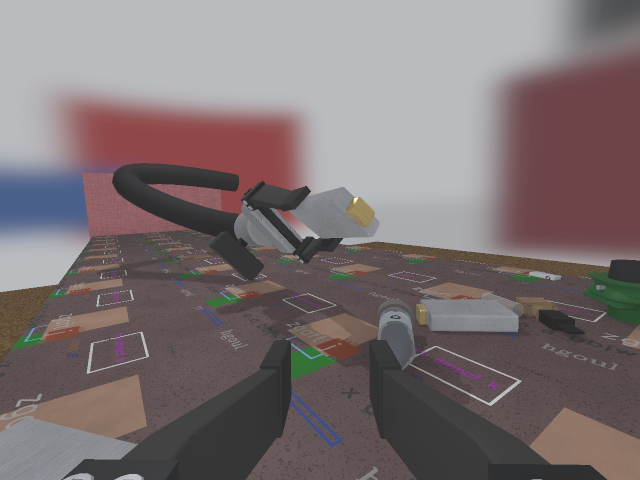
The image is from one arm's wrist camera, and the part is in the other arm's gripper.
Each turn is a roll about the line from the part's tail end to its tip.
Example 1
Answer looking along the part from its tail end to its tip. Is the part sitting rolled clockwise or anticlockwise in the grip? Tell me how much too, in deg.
clockwise, 9°
